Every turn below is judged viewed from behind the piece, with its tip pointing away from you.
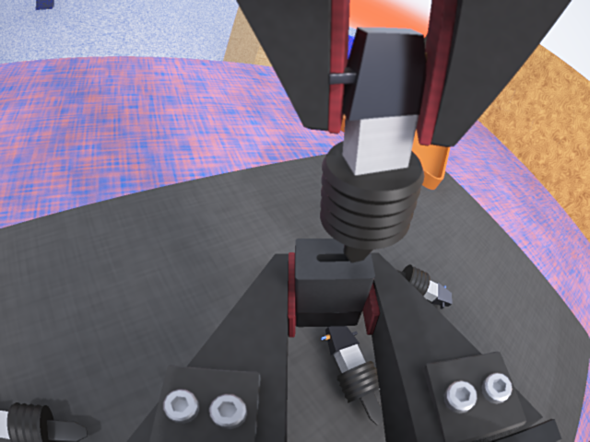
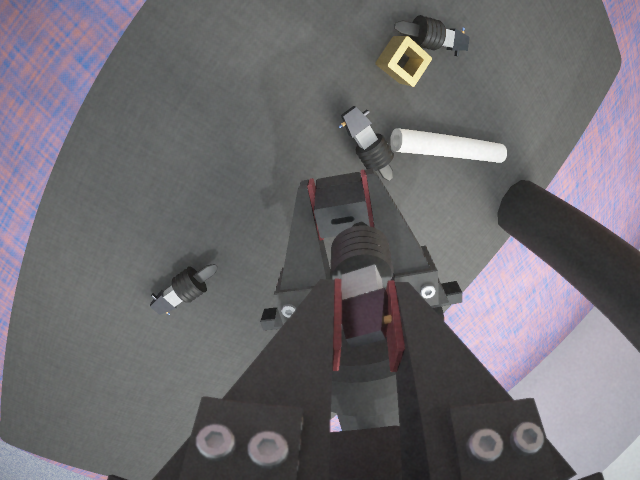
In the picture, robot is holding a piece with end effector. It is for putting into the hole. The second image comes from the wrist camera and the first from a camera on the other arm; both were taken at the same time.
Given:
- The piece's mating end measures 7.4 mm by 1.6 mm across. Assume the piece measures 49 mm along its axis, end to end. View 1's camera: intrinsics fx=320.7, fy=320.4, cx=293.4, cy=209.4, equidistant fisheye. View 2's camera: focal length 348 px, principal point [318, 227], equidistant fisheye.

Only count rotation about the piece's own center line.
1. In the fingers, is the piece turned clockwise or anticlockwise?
anticlockwise
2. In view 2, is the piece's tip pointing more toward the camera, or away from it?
away
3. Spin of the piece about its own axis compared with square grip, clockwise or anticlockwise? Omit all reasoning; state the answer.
anticlockwise
